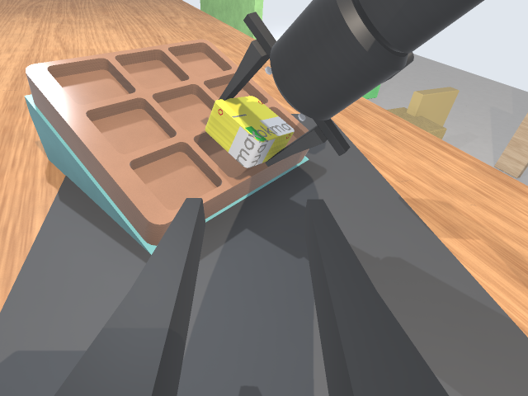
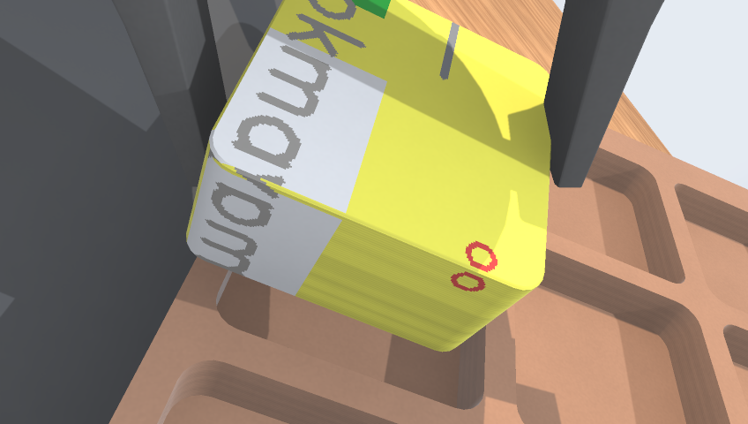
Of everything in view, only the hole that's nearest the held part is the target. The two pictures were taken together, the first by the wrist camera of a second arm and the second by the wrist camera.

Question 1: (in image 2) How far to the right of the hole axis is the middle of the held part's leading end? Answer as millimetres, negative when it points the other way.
-9.1

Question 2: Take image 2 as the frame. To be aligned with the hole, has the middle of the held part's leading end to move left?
no

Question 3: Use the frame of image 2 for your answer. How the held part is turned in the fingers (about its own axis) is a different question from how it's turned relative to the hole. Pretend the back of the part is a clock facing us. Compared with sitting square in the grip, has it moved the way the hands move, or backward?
It has moved the way the hands move, 13°.

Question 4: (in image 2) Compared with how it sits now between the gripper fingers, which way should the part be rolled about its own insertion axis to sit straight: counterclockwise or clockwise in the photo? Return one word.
counterclockwise

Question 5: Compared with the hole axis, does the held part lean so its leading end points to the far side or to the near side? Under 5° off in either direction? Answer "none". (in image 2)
far side

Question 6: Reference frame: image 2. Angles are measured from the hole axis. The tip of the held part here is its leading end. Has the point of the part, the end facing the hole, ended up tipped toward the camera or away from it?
Away from it

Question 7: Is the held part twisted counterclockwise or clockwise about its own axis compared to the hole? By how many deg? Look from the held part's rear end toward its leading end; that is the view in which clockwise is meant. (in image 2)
1° counterclockwise

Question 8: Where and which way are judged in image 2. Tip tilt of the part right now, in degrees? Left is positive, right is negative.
+4°
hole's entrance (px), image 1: (233, 147)
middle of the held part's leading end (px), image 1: (244, 142)
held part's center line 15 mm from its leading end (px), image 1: (251, 127)
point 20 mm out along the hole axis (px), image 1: (239, 130)
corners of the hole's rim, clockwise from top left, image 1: (190, 137), (234, 120), (272, 157), (231, 179)
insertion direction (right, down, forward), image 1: [-0.32, 0.57, 0.76]
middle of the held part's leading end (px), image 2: (357, 193)
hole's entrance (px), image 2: (372, 263)
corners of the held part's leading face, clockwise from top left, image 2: (275, 56), (487, 153), (458, 360), (176, 251)
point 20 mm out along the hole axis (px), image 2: (411, 196)
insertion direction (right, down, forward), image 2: [-0.36, 0.67, 0.66]
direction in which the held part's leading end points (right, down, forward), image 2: [-0.36, 0.52, 0.78]
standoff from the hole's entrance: 14.9 mm
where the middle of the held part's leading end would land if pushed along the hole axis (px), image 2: (333, 243)
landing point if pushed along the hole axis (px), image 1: (239, 155)
